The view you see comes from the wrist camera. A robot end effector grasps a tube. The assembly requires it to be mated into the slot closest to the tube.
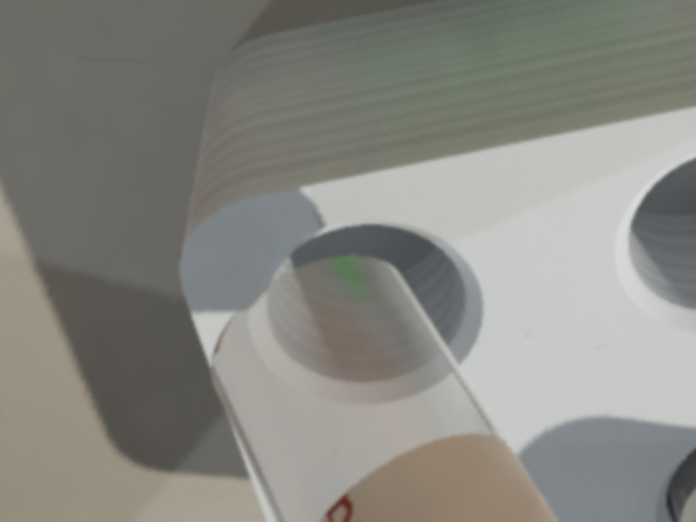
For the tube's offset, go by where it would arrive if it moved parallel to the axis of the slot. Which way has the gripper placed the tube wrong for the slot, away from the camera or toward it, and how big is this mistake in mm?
Toward the camera, 10.0 mm.
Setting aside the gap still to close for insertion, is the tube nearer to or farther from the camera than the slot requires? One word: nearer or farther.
nearer
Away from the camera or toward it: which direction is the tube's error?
Toward the camera.
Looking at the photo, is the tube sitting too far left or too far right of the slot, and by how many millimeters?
Too far left, 6.7 mm
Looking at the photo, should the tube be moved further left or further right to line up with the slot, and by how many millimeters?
Further right, 6.7 mm
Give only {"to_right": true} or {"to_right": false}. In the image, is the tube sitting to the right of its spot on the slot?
{"to_right": false}
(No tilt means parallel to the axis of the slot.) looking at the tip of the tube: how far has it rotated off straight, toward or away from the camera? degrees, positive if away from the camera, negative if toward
-10°
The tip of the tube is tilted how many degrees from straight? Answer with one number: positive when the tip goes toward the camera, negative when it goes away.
+10°
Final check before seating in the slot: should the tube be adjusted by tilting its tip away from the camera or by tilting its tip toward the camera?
It should be adjusted by tilting its tip 10° away from the camera.
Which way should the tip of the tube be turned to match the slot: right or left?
Right
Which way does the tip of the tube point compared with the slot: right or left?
Left
